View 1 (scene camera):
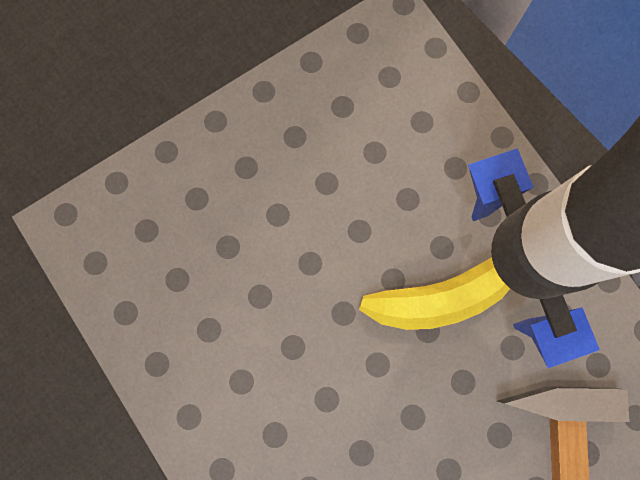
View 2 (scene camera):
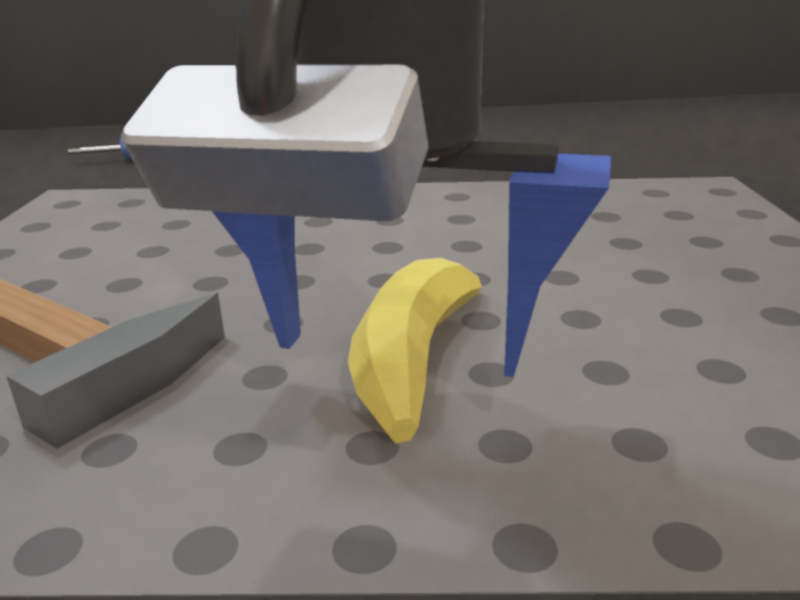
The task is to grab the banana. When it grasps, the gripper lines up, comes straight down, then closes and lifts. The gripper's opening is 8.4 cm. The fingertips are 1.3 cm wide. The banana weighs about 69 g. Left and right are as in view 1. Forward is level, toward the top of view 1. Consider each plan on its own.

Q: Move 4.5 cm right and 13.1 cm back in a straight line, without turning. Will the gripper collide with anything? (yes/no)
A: yes

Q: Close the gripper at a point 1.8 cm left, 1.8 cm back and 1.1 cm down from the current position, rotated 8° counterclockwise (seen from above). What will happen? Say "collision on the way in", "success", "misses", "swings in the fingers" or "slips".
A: success

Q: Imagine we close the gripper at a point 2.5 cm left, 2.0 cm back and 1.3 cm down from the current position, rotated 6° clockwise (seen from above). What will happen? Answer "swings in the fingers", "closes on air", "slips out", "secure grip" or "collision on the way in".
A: secure grip

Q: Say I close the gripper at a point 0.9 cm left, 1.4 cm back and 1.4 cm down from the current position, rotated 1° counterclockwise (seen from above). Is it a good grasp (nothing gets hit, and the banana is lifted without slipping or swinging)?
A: Yes.

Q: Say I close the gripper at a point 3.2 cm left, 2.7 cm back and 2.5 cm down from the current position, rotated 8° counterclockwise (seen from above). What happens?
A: A finger hits the table on the way in.

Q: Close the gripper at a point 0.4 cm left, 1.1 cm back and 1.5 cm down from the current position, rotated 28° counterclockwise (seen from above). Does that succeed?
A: Yes.

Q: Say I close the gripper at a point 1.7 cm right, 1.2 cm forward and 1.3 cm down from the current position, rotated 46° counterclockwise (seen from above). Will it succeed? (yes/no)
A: no
